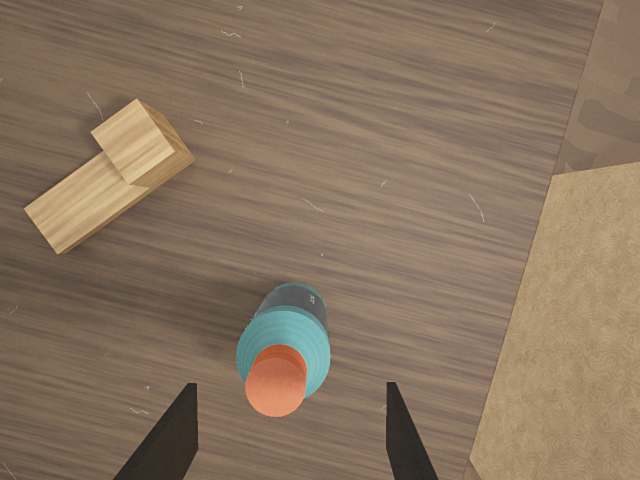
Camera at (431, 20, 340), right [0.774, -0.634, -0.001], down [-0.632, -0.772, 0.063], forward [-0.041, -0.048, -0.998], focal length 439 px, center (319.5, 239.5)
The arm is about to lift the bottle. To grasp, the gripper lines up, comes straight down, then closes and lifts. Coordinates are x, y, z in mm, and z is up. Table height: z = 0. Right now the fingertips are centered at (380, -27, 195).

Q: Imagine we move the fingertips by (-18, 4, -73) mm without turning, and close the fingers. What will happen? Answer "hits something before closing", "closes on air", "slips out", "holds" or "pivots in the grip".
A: holds

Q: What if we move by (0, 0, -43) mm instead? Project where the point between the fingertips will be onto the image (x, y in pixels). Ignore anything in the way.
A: (298, 370)

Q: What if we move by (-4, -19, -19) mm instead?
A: (317, 436)

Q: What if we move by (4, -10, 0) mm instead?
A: (319, 432)

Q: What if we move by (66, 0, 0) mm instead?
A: (444, 294)
